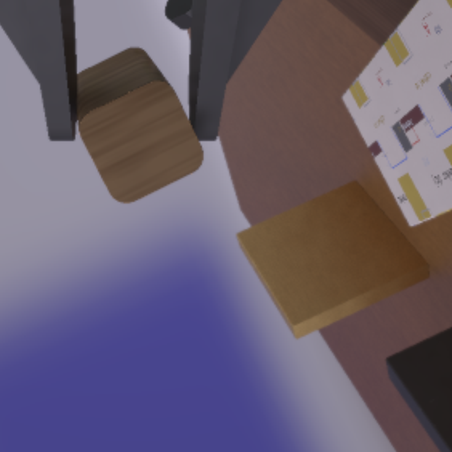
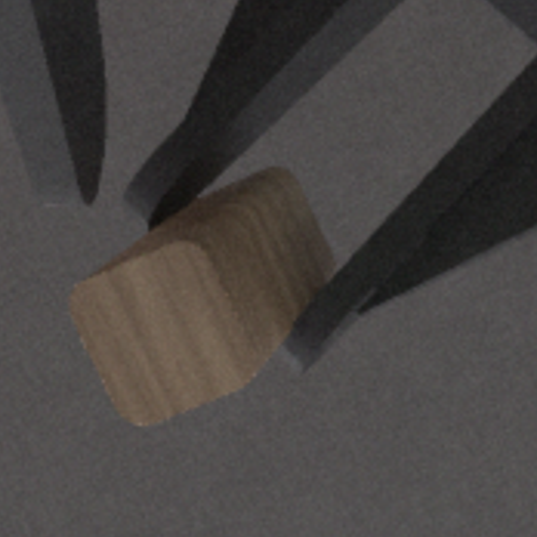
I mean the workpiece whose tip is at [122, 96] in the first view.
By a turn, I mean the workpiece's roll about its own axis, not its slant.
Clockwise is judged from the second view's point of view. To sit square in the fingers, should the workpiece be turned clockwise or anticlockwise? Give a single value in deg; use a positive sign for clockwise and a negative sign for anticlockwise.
-26
